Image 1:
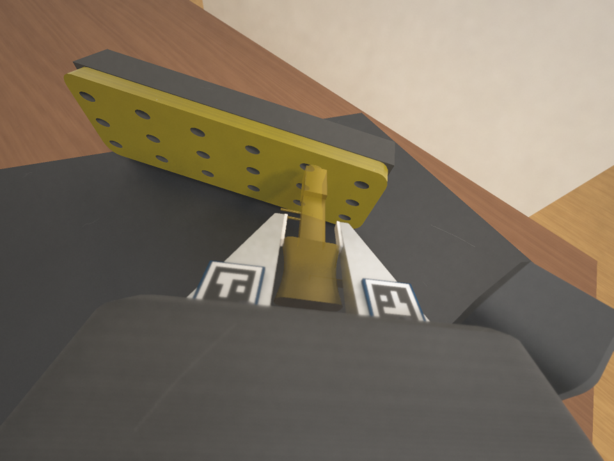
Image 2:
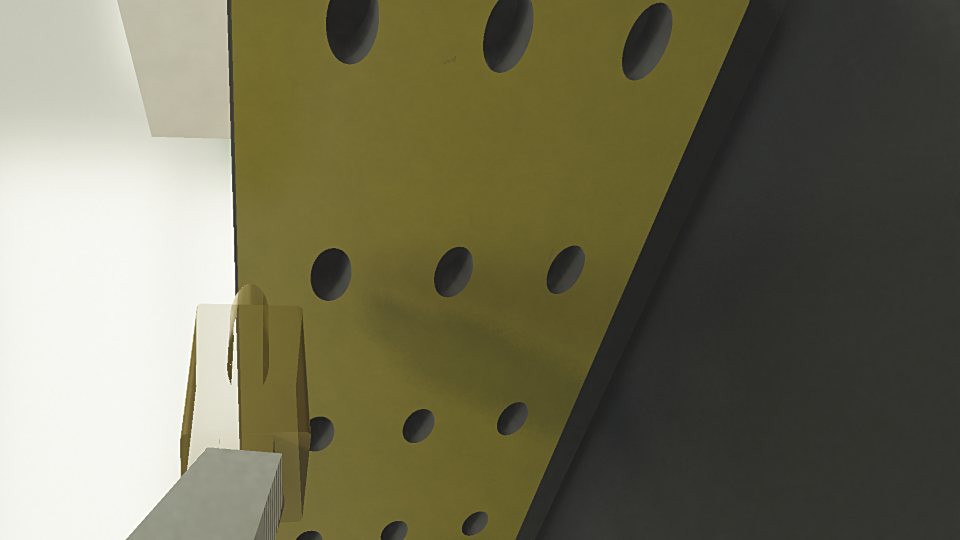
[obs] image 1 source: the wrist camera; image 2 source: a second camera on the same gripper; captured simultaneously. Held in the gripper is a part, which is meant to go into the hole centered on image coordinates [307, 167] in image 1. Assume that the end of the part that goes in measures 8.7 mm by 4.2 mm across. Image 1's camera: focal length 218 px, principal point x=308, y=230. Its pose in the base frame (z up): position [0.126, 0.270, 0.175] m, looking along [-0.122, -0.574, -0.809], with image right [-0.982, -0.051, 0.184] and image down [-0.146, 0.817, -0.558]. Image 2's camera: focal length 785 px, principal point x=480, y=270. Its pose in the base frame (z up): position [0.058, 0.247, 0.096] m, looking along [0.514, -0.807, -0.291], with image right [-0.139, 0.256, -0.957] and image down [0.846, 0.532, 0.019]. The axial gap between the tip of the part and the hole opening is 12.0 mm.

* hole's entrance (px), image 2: x=331, y=275
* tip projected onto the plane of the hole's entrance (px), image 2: x=247, y=244
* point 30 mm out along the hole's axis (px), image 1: x=293, y=199
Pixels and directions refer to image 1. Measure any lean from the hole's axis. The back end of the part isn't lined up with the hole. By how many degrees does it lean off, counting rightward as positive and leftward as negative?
+11°
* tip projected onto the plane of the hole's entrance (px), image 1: x=319, y=156
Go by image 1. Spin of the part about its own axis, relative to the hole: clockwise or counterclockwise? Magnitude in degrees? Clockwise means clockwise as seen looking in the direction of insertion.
clockwise, 3 degrees
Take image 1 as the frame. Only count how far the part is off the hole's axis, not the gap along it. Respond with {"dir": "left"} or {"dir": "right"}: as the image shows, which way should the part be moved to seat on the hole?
{"dir": "left"}
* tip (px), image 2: x=249, y=313
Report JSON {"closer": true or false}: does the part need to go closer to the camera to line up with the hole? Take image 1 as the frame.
{"closer": false}
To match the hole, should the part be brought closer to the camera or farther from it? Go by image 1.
Farther
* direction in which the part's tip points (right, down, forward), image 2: [-0.22, -0.53, 0.82]
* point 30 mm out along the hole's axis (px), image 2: x=356, y=467
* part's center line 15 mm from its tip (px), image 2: x=247, y=401
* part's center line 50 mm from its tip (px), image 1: x=311, y=241
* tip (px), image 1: x=314, y=168
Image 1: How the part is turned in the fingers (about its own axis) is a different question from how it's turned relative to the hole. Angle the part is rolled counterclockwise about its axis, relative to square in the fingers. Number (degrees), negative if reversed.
-4
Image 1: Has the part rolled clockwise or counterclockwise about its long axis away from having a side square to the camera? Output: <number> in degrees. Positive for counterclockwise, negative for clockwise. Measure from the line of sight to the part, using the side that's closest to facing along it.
-12
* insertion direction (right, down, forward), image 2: [-0.22, -0.69, 0.69]
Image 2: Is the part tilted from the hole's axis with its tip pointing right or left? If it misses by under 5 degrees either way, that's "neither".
neither
